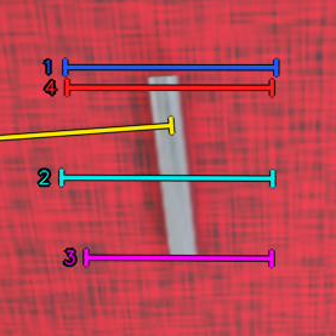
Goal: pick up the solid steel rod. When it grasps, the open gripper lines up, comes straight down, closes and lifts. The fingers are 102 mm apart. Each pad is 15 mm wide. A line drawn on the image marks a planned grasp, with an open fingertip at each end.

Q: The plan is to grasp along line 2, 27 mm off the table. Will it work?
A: No.
